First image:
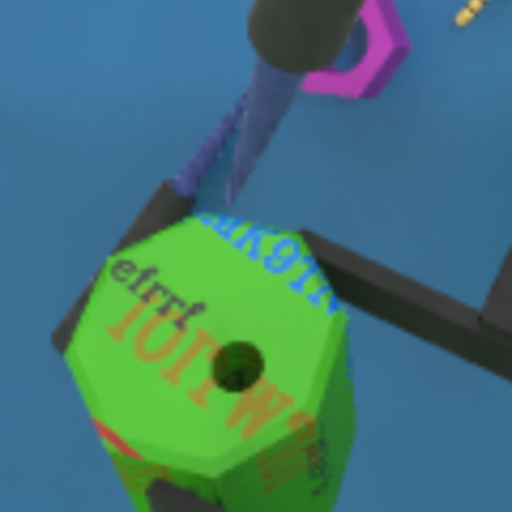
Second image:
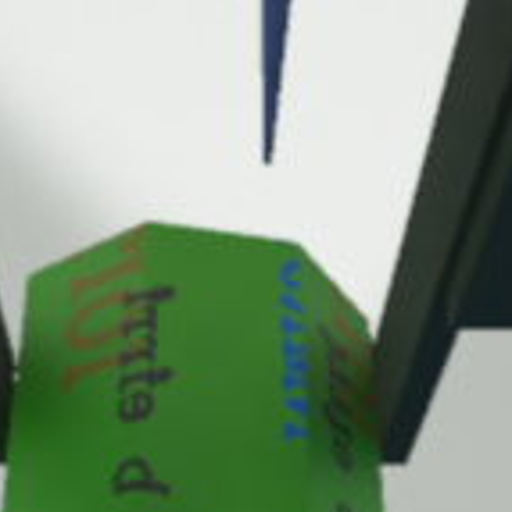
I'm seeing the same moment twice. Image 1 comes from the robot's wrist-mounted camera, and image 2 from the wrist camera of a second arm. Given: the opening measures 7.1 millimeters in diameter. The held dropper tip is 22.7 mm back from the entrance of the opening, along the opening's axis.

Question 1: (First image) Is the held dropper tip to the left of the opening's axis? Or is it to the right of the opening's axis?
right

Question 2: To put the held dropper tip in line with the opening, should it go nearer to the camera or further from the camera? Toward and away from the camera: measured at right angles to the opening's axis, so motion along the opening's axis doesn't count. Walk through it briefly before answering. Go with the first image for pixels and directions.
The first image: tip at [228, 200], opening at [237, 366]
The second image: tip at [267, 163], opening at [165, 290]
Let g be the gap along the axis, d the offset away from the first image's camera, and s the offset to the right in the first image
s ≈ 3.6 mm
In the first image it looks 19.5 mm out along the axis: 0.39 g + 0.92 d - 0.02 s = 19.5
In the second image it looks 15.0 mm out along the axis: 0.78 g - 0.39 d + 0.48 s = 15.0
Solving: g = 22.8 mm, d = 11.6 mm
Final answer: nearer

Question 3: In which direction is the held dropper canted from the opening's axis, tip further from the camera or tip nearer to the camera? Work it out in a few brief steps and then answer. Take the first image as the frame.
Tip at [228, 200]
30 mm back along its center line: [273, 89]
If it were straight, that would be at [200, 66]
The difference has a component of 33.2 px nearer to the camera
At about 7.65 px/mm, that's 33.2 / 7.65 = 4.3 mm
Its tail end leans asin(4.3 / 30) = 8° that way, so its tip points further from the camera
Final answer: further

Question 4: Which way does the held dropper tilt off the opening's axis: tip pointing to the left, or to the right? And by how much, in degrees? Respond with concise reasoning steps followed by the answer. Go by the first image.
Tip at [228, 200]
30 mm back along its center line: [273, 89]
If it were straight, that would be at [200, 66]
The difference has a component of 65.4 px to the right
At about 9.38 px/mm, that's 65.4 / 9.38 = 7.0 mm
Its tail end leans asin(7.0 / 30) = 13° that way, so its tip points to the left
Final answer: 13° left
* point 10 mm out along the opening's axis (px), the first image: [229, 335]
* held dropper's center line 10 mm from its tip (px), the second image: [271, 86]
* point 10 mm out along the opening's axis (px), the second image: [168, 216]
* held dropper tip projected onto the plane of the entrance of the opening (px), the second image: [271, 322]
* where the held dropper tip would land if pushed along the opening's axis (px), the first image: [245, 281]

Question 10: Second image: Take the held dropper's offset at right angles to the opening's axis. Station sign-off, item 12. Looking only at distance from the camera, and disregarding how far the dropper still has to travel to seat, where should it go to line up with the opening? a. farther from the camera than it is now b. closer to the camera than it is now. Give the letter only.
b

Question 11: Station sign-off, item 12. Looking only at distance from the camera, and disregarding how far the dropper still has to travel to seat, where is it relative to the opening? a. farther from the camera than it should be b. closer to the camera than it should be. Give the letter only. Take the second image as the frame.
a

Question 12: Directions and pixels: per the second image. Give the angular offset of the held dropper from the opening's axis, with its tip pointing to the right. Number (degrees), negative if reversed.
-3
